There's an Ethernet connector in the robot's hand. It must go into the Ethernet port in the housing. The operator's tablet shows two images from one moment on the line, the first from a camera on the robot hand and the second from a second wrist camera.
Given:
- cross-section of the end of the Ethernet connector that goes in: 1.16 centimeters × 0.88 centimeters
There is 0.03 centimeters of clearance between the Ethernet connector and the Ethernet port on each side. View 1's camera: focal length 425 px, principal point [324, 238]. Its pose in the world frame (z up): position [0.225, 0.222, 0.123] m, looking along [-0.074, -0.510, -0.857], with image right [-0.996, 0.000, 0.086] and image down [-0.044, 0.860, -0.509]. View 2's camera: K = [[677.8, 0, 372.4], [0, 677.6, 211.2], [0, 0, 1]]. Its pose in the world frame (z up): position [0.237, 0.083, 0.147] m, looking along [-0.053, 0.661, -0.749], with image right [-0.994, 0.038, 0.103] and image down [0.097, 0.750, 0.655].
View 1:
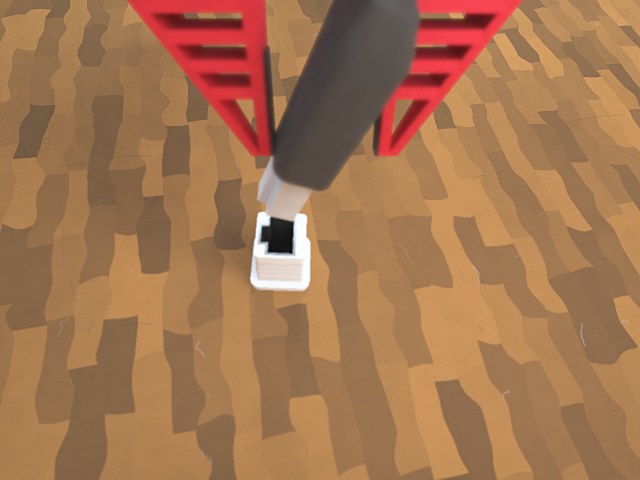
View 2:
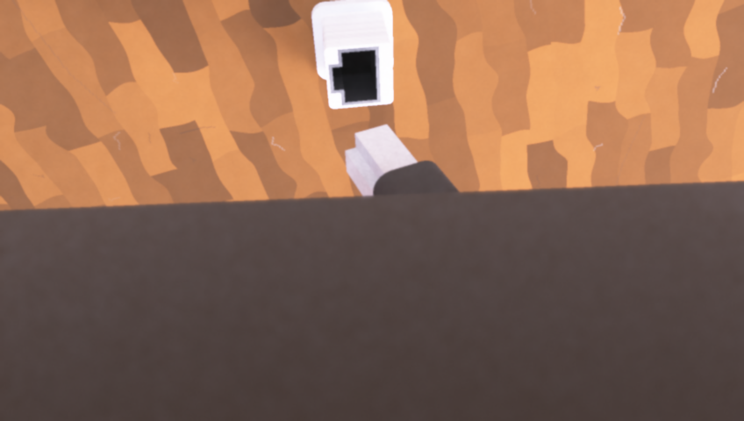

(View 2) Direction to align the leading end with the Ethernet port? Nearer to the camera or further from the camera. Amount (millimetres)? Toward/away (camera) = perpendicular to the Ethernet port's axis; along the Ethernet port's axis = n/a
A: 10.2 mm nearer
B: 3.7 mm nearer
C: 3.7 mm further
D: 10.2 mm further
B
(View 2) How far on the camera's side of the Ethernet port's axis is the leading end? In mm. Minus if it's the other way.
-3.7
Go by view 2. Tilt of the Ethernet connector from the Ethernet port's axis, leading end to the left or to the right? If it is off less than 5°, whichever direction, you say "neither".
left
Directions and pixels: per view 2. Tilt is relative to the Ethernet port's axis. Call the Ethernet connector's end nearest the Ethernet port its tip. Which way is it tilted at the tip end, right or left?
left
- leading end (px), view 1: [280, 198]
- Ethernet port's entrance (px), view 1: [281, 234]
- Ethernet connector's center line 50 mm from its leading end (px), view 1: [385, 8]
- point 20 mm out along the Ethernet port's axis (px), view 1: [281, 192]
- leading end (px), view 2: [371, 152]
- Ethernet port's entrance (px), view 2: [359, 76]
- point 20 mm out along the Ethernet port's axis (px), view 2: [368, 128]
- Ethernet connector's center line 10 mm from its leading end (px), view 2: [393, 182]
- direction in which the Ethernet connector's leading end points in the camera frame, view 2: [-0.40, -0.60, 0.69]
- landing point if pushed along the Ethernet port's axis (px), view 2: [361, 91]
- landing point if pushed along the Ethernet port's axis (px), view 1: [280, 245]
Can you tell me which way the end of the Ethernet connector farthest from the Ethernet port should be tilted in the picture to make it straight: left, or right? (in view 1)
Left
